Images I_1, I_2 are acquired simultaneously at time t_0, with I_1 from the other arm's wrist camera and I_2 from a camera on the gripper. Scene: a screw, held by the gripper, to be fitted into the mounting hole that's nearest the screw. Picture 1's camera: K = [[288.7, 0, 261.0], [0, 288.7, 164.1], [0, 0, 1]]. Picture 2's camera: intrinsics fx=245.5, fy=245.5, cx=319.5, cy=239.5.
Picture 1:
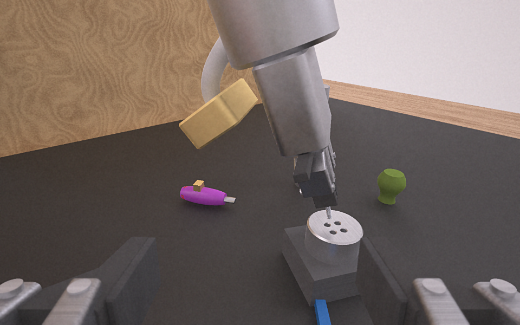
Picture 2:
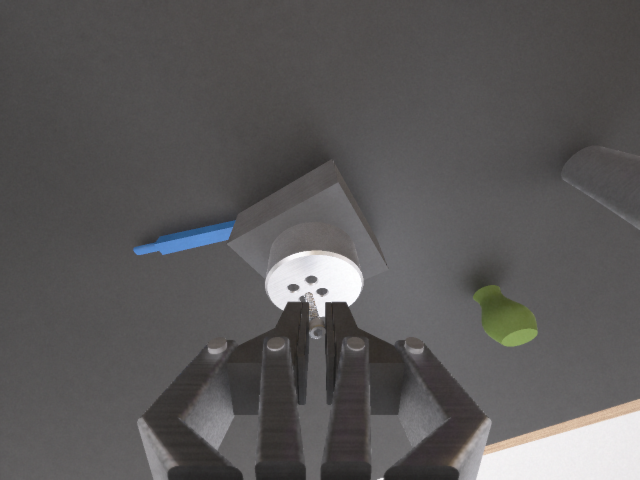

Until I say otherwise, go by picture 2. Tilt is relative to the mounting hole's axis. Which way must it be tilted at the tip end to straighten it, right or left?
right

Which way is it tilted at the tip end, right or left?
left

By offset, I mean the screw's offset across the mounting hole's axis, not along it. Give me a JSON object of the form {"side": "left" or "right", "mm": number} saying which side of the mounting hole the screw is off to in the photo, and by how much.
{"side": "left", "mm": 1.5}

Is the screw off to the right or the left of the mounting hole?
It's off to the left.

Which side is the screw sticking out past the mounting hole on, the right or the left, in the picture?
left

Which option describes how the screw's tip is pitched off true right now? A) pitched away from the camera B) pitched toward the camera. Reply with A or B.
A
